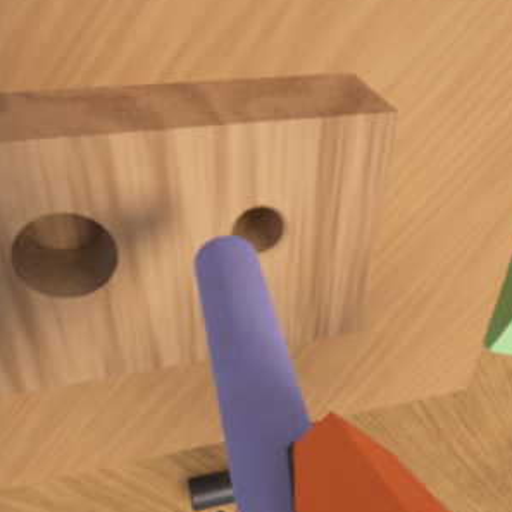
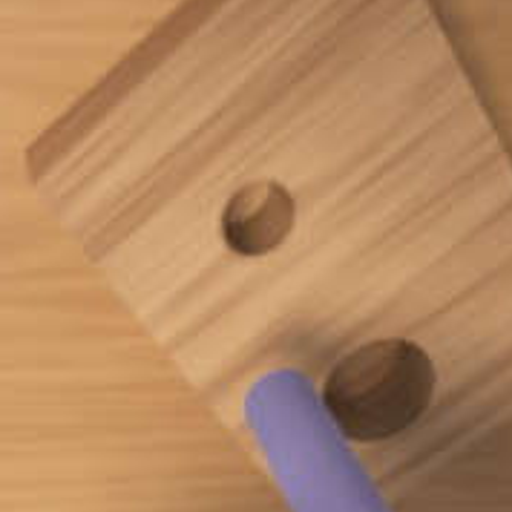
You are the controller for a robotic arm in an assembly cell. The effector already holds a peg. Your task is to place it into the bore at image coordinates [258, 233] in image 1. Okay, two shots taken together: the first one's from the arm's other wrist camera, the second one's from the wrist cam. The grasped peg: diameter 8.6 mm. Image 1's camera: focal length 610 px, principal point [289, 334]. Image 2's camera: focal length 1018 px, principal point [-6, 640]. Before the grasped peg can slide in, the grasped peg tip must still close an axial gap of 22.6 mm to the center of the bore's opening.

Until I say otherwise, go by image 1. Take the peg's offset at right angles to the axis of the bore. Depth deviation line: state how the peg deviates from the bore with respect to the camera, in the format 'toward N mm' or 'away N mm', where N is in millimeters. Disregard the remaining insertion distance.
toward 14 mm
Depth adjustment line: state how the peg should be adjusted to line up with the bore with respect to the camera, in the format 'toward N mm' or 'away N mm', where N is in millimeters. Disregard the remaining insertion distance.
away 14 mm
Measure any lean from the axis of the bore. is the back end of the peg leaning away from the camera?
no
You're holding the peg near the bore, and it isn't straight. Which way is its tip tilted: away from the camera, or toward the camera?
away
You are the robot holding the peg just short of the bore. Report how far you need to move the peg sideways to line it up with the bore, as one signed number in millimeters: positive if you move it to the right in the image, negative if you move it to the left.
+6 mm
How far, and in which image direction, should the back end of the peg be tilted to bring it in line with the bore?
5° to the right
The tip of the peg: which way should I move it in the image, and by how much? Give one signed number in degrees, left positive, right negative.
5°
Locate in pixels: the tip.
[226, 263]
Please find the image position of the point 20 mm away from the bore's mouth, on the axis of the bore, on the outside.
[294, 299]
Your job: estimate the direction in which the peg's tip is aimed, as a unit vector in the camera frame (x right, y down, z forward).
[-0.21, -0.64, 0.74]
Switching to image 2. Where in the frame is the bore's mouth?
[260, 221]
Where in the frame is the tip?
[278, 400]
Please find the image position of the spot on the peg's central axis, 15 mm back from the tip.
[315, 467]
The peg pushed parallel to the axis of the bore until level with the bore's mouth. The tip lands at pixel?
[240, 331]
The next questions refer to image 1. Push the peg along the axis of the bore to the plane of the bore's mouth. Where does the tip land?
[193, 186]
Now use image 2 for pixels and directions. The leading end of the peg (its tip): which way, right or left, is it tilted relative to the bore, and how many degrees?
Left, 3°
